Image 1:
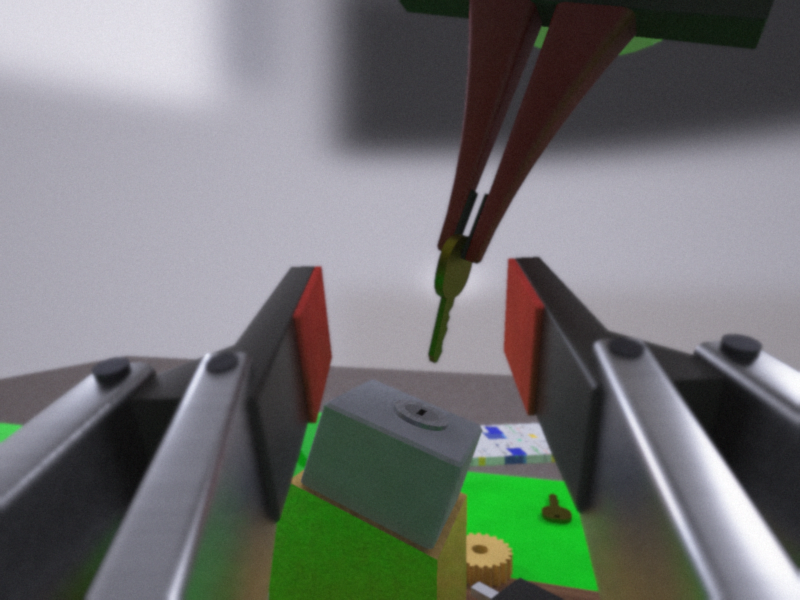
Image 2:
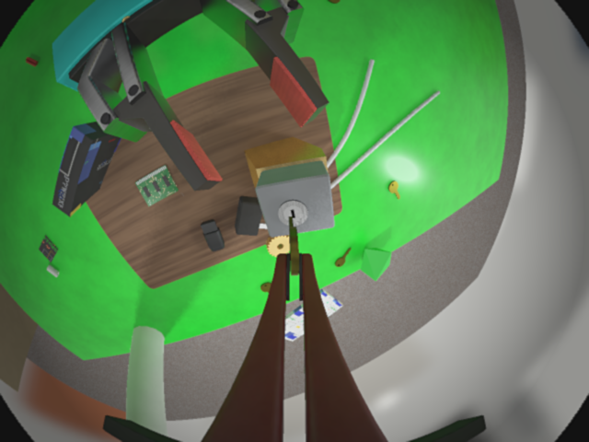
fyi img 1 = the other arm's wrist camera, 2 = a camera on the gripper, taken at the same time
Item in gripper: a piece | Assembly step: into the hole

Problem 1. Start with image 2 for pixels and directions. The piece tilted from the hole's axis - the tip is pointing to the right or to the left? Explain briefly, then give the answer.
Tip at (290,219)
30 mm back along its center line: (293,248)
If it were straight, that would be at (290,256)
The difference has a component of 3.0 px to the right
At about 2.26 px/mm, that's 3.0 / 2.26 = 1.3 mm
Its tail end leans asin(1.3 / 30) = 2° that way, so its tip points to the left
Final answer: Left
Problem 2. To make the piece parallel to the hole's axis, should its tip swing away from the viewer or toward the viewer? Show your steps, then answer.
Tip at (290,219)
30 mm back along its center line: (293,248)
If it were straight, that would be at (290,256)
The difference has a component of 7.5 px toward the viewer
At about 1.66 px/mm, that's 7.5 / 1.66 = 4.5 mm
Its tail end leans asin(4.5 / 30) = 9° that way, so its tip points away from the viewer
Final answer: Toward
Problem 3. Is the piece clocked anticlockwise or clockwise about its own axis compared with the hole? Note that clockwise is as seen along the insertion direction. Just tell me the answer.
Clockwise
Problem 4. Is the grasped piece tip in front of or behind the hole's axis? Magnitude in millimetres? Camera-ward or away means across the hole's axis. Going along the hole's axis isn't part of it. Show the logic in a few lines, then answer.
Image 2: tip at (290,219), hole at (293,213)
Image 1: tip at (433,361), hole at (421,412)
Let g be the gap along the axis, d the offset away from image 2's camera, and s the offset to the right in image 2
s ≈ -1.7 mm
In image 2 it looks 3.1 mm out along the axis: 0.53 g + 0.85 d + 0.01 s = 3.1
In image 1 it looks 16.5 mm out along the axis: 0.94 g + 0.31 d + 0.11 s = 16.5
Solving: g = 20.8 mm, d = -9.3 mm
Final answer: 9.3 mm in front
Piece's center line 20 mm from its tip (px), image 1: (446,303)
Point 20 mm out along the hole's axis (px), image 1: (439,359)
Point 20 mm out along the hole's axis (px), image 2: (293,231)
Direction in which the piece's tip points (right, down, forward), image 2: [-0.06, -0.43, 0.90]
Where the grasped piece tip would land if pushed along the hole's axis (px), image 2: (290,201)
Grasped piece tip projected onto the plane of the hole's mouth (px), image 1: (413,419)
